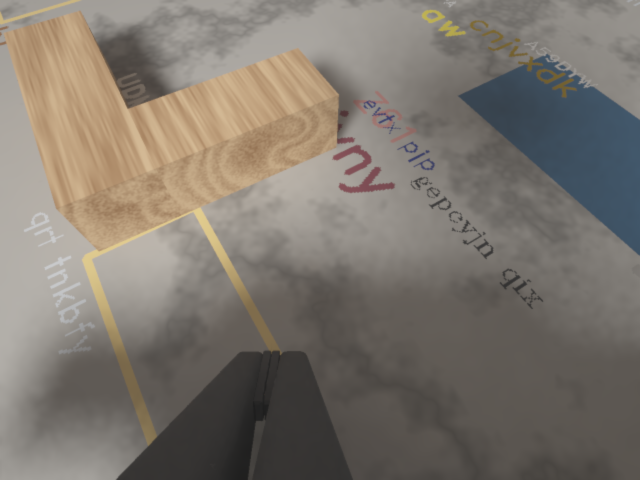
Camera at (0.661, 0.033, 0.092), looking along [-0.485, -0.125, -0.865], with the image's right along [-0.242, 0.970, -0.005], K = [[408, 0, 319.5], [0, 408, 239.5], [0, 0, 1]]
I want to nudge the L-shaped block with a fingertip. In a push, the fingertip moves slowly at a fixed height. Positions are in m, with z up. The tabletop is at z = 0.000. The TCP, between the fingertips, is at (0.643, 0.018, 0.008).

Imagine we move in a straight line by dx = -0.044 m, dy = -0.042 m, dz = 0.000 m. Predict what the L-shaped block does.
It slides along with almost no turn.

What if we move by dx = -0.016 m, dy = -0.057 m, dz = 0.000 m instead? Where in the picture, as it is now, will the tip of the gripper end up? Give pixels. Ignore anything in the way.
(66, 235)

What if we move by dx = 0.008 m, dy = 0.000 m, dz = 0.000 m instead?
(259, 400)
